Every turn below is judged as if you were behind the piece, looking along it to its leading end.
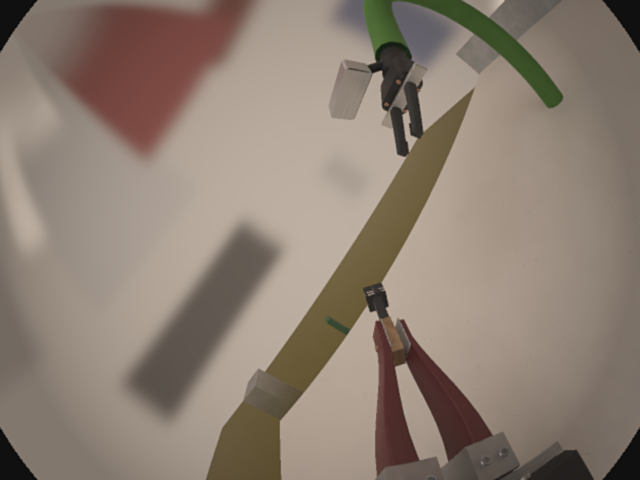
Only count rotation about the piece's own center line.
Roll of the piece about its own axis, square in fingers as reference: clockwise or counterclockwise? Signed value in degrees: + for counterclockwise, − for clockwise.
19

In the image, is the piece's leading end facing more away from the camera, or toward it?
away
